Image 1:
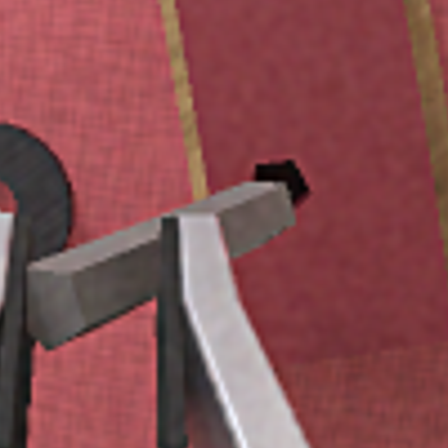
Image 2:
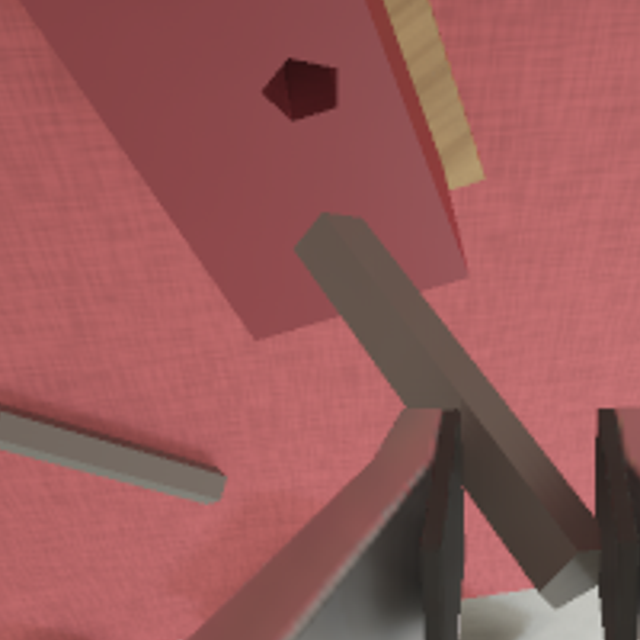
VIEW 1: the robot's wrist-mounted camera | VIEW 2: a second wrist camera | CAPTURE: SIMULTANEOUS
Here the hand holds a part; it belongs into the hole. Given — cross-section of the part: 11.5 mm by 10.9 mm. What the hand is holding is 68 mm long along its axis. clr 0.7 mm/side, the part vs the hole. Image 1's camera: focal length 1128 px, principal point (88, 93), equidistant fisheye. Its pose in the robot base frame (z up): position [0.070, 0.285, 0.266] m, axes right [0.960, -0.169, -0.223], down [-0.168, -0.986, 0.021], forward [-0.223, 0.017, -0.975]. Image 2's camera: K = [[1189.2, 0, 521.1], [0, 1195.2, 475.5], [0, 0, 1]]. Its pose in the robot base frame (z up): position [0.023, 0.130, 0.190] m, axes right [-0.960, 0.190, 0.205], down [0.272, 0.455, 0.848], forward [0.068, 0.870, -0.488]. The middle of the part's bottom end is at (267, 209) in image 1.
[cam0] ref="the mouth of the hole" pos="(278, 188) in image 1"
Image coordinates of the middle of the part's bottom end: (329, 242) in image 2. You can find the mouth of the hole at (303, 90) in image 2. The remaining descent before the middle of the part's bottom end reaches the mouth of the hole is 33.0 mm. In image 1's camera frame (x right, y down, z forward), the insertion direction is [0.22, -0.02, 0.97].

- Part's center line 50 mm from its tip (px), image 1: (120, 275)
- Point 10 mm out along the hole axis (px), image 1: (275, 193)
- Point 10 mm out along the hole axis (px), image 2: (310, 133)
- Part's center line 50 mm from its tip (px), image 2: (502, 475)
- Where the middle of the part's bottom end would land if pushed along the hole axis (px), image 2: (304, 88)
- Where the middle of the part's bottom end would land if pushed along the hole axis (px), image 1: (277, 189)
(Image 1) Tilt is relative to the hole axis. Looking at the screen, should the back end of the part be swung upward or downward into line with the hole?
upward
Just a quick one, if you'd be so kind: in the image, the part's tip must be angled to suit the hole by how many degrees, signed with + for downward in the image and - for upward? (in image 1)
+4.4°
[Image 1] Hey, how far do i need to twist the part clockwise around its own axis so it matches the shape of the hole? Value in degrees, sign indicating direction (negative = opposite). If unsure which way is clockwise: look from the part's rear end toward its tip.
-10.3
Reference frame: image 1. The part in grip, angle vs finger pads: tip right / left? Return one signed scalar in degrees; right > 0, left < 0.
31.4
